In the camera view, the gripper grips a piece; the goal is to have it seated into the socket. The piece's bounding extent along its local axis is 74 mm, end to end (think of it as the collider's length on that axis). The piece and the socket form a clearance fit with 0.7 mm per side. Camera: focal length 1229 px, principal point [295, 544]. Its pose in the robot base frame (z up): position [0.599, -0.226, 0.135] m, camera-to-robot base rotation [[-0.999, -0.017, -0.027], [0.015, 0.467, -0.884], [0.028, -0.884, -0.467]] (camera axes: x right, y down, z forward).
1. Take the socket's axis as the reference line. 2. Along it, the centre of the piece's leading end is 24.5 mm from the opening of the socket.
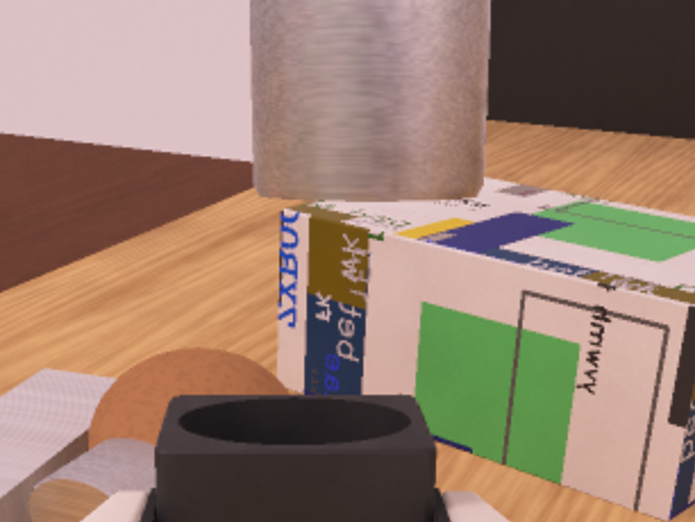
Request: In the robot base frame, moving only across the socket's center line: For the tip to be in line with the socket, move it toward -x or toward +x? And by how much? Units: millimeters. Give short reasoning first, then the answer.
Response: Move to the right ≈ -7.7 mm, along [-1.00, 0.04, 0.03]
Move away from the viewer ≈ -2.3 mm, along [-0.05, -0.99, -0.11]
x: -7.7 × -1.0 + -2.3 × -0.05 = 7.8 mm
So: +x, 7.8 mm
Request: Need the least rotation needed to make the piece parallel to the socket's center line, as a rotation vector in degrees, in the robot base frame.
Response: [-2, -1, 0]
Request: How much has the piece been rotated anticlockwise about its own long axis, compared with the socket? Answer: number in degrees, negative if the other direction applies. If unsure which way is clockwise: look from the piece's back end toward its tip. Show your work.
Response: Across its tip, its midline runs from [263, 194] to [474, 196]
Matched to the socket, that would run from [257, 196] to [475, 194]
So it's rolled about 20° clockwise
So: -20
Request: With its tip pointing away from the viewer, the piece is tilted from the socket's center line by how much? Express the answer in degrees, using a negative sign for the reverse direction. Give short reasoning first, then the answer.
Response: If it were straight, the piece would be seen about 84° from end-on
It's seen about 86° from end-on
Its back end leans 86 - 84 = 2° away from the viewer, so its tip points toward the viewer
So: -2
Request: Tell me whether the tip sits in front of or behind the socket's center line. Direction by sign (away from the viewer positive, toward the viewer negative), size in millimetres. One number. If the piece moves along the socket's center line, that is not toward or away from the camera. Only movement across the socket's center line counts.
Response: +2.3
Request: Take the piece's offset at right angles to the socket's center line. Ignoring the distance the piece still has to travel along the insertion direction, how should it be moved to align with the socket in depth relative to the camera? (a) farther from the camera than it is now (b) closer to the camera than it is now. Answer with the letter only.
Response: b
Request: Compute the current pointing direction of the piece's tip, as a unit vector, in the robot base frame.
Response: [-0.04, 0.14, -0.99]
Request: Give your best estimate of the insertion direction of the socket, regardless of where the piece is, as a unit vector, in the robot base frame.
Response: [-0.03, 0.11, -0.99]
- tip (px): [366, 195]
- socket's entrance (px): [294, 419]
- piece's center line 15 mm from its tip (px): [367, 46]
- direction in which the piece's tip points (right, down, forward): [0.01, 0.94, 0.34]
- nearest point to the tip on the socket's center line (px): [294, 197]
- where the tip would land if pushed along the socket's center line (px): [361, 414]
